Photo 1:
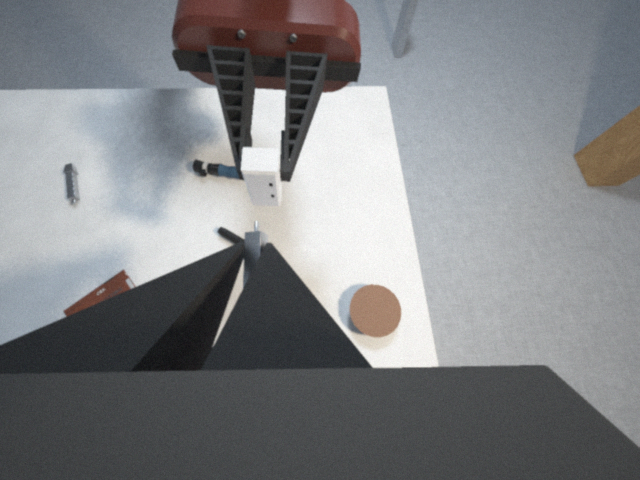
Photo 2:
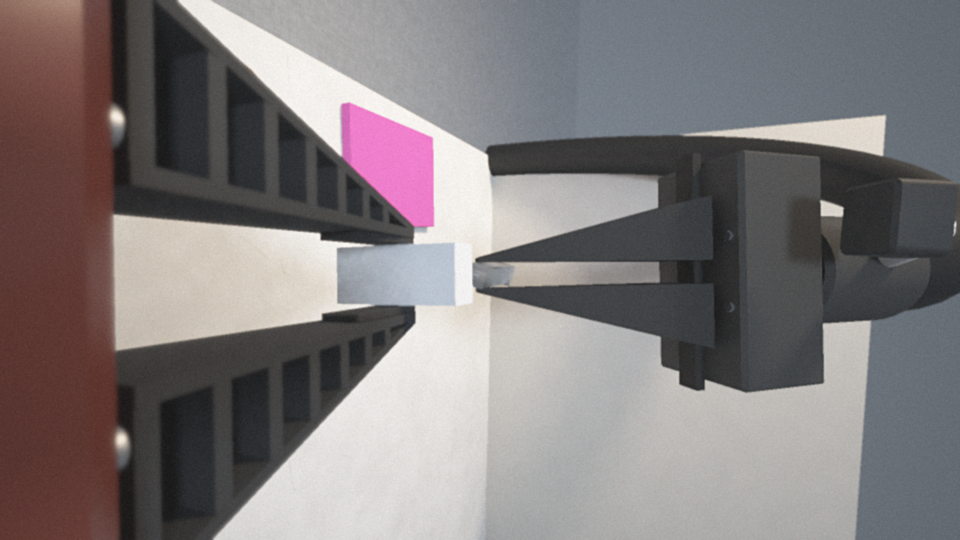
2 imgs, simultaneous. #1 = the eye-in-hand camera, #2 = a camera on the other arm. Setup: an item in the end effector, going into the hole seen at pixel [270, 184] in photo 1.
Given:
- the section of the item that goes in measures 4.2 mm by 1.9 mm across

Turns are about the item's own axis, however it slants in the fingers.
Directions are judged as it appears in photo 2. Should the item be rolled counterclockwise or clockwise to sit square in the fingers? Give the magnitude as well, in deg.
counterclockwise, 17.6°

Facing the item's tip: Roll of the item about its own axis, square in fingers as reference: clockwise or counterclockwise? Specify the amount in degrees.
clockwise, 17.6°
